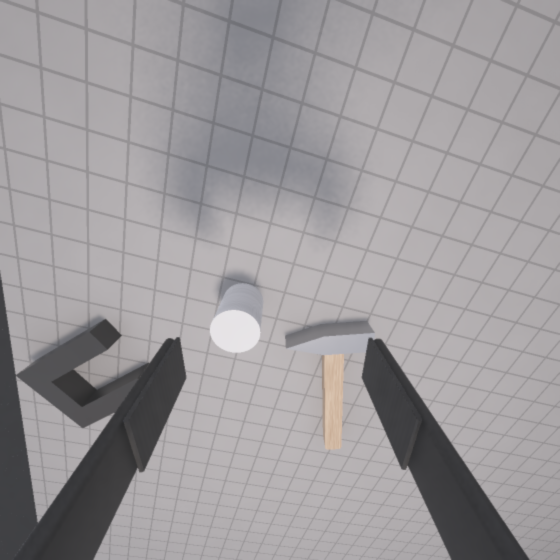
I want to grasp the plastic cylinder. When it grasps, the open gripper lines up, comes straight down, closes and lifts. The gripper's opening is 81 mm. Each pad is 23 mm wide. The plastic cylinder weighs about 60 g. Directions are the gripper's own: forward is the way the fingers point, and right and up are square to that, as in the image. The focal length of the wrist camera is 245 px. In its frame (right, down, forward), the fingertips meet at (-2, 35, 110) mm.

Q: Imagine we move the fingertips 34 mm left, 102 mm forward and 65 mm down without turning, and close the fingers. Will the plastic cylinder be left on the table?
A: Yes.

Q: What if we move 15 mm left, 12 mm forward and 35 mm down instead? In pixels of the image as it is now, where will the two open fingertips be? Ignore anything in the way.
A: (172, 394) and (321, 394)

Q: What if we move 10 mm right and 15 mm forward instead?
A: (213, 338) and (373, 338)

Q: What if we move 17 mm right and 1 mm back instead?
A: (221, 360) and (403, 360)

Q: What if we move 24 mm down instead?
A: (190, 398) and (357, 398)

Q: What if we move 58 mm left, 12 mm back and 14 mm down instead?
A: (36, 405) and (232, 404)

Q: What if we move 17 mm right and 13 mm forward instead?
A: (227, 339) and (389, 340)

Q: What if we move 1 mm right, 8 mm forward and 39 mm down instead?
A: (201, 407) and (351, 406)

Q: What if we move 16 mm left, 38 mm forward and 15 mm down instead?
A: (182, 335) and (315, 335)
